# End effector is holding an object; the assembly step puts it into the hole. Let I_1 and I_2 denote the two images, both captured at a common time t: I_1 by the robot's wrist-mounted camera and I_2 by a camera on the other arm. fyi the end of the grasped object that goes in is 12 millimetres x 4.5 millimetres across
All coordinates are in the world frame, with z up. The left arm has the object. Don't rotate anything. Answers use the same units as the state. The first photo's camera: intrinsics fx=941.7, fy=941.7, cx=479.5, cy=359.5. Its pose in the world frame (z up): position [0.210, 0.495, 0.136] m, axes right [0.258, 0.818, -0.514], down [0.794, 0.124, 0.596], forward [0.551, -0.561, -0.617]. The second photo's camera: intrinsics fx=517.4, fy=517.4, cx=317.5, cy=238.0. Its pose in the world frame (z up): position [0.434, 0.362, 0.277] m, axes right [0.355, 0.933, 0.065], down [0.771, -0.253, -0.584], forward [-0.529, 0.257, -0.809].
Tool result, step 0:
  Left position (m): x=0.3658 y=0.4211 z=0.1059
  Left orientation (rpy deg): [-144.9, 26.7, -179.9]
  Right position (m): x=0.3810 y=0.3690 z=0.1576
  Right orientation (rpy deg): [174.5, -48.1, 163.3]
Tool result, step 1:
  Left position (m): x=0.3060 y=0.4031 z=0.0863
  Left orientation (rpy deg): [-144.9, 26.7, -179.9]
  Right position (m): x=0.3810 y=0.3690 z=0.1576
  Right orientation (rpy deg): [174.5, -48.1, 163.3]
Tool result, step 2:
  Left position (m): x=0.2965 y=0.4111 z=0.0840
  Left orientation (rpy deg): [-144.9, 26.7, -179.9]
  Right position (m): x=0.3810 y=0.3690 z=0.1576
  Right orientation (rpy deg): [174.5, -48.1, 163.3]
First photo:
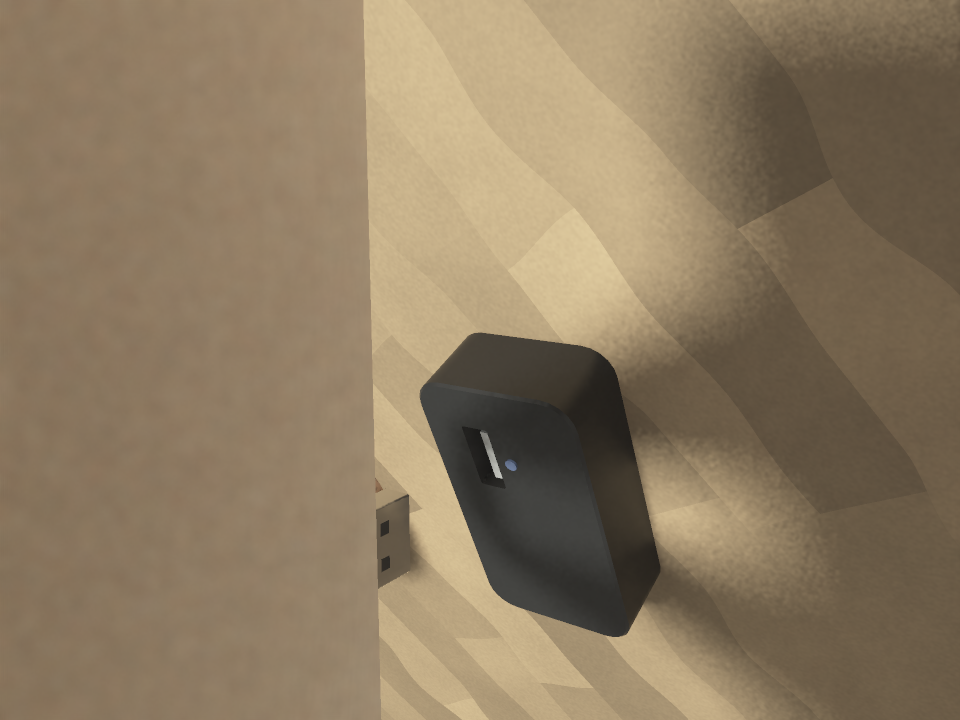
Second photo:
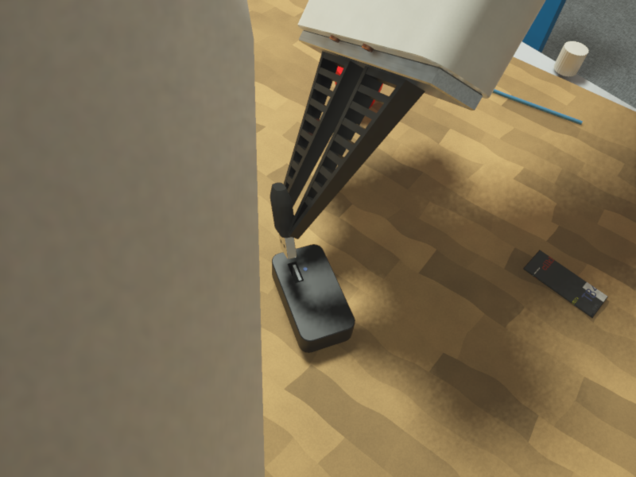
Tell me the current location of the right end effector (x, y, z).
x=0.3810 y=0.3690 z=0.1576
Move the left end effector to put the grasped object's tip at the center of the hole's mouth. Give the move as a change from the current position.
x=0.0009 y=0.0038 z=-0.0179
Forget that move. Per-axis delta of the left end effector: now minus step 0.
x=-0.0693 y=-0.0100 z=-0.0219
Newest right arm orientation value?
[174.5, -48.1, 163.3]
